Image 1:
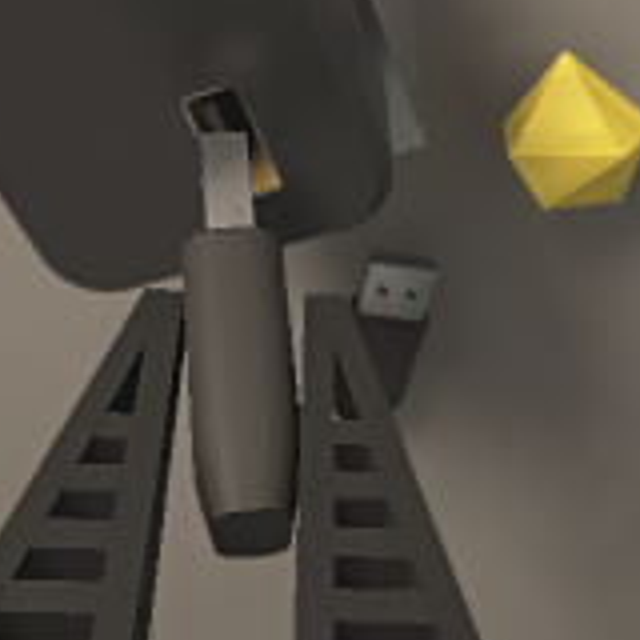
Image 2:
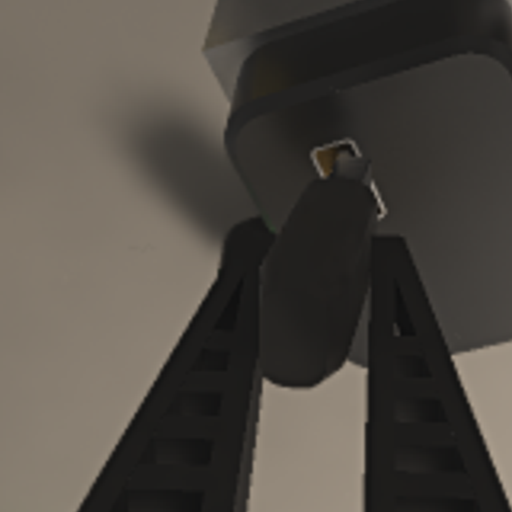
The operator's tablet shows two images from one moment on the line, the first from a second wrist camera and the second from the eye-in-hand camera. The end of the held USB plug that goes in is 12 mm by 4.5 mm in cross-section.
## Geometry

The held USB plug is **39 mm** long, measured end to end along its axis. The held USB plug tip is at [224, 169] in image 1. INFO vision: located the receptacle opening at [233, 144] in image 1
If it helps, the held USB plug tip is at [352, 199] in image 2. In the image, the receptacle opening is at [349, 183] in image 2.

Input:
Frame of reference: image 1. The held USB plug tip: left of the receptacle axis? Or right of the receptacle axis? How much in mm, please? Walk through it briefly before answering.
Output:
Tip at [224, 169], receptacle at [233, 144]
Gap along the axis ≈ 3.9 mm
Pushed straight in, it lands at [227, 147]
Its miss has a component of 5.9 px left
Scale that way ≈ 9.84 px/mm
Offset = 5.9 / 9.84 = 0.6 mm
Answer: left, 0.6 mm
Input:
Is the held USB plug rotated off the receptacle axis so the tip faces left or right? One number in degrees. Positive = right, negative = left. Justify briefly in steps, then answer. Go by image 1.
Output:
Tip at [224, 169]
30 mm back along its center line: [245, 440]
If it were straight, that would be at [202, 381]
The difference has a component of 50.8 px right
At about 11.78 px/mm, that's 50.8 / 11.78 = 4.3 mm
Its back end leans asin(4.3 / 30) = 8° that way, so its tip points left
Answer: -8
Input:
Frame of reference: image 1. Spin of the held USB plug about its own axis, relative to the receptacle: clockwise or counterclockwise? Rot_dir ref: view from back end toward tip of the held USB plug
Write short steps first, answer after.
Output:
Across its tip, its midline runs from [202, 170] to [247, 168]
Matched to the receptacle, that would run from [204, 175] to [245, 163]
So it's rolled about 22° clockwise
Answer: clockwise
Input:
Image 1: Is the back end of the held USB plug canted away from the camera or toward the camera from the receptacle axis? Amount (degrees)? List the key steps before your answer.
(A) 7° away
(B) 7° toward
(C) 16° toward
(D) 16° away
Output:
If it were straight, the held USB plug would be seen about 36° from end-on
It's seen about 52° from end-on
Its back end leans 52 - 36 = 16° away from the camera, so its tip points toward the camera
Answer: D
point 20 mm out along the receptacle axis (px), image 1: [220, 270]
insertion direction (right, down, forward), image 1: [0.01, -0.67, 0.74]
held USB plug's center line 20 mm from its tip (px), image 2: [326, 261]
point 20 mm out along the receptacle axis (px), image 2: [342, 284]
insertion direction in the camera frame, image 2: [0.02, -0.65, 0.76]
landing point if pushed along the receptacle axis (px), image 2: [354, 181]
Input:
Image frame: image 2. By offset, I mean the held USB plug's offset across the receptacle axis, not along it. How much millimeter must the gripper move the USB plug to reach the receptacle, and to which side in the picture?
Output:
0.6 mm to the left
